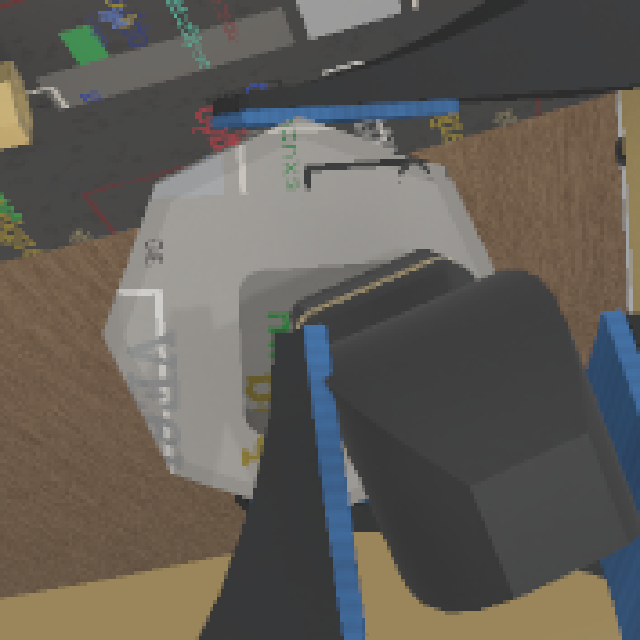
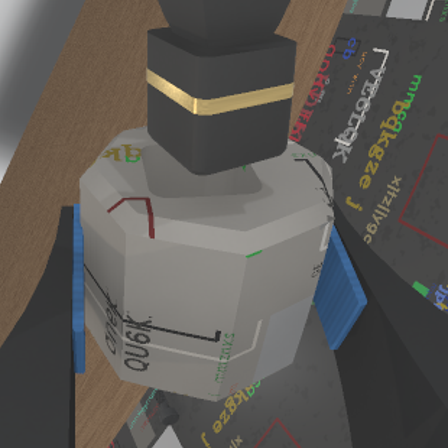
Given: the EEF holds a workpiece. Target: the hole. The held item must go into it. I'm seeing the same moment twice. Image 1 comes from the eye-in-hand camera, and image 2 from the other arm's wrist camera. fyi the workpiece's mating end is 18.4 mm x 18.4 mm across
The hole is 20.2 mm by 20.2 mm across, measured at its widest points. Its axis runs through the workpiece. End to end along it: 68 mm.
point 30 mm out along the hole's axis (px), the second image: (209,5)
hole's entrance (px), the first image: (325,350)

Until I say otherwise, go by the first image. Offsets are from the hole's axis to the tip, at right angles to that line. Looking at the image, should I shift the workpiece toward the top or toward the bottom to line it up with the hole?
Shift it toward the bottom of the image.

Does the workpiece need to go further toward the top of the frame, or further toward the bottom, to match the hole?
Further toward the bottom
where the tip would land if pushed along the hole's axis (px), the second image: (211,184)
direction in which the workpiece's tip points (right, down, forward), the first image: [-0.02, 0.09, 1.00]

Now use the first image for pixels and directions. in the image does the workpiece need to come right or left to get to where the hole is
left

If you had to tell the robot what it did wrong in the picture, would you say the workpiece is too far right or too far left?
I'd say it's too far right.
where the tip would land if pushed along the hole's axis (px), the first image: (377,337)
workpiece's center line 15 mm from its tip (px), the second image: (219,57)
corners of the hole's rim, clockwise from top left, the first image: (236,271), (405,260), (412,424), (245,438)

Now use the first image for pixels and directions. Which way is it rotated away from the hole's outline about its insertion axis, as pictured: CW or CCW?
CCW

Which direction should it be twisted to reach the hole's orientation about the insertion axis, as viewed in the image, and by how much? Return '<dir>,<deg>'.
clockwise,19
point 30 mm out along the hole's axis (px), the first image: (360,393)
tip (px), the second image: (215,143)

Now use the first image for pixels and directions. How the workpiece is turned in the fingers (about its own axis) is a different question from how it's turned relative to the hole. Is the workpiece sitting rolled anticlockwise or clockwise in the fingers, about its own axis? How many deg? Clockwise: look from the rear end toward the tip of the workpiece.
21° anticlockwise
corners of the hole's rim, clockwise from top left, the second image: (138,145), (237,142), (267,192), (150,198)
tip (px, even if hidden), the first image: (387,346)
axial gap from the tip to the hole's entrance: 7.9 mm
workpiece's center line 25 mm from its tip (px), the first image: (428,389)
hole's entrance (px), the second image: (198,167)

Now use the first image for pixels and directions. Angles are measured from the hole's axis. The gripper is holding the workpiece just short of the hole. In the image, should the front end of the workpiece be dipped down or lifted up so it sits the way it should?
down

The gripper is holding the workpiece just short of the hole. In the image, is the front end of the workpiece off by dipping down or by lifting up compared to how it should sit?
up

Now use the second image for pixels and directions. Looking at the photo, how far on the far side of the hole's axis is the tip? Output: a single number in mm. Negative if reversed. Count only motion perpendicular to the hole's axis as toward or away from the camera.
-5.8

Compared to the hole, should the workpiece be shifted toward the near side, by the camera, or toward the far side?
Toward the far side, 5.8 mm.
